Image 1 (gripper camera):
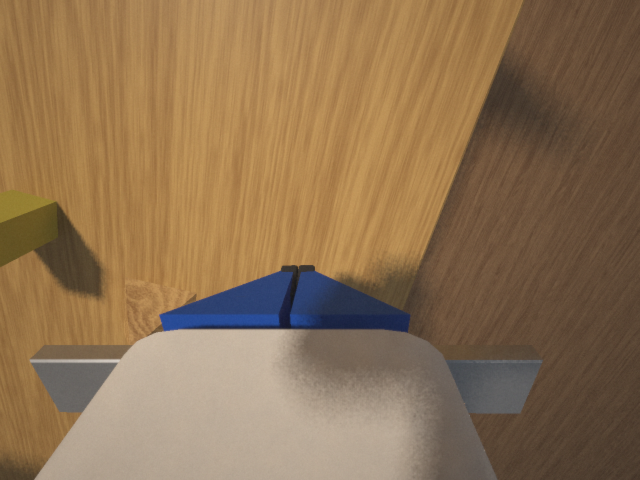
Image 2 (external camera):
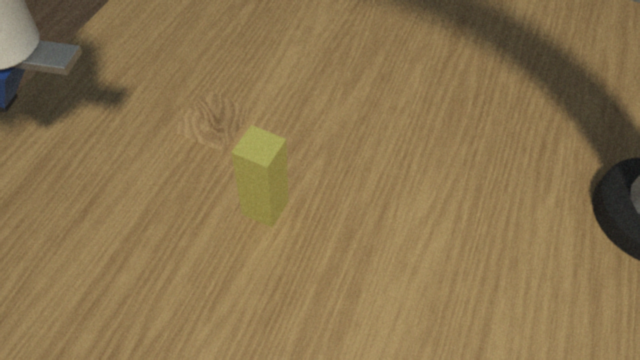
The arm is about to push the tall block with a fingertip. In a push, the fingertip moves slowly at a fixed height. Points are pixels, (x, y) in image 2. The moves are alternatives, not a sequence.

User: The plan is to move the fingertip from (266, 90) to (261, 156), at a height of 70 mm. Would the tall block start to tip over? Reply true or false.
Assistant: true

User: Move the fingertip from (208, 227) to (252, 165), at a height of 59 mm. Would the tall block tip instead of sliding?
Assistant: Yes
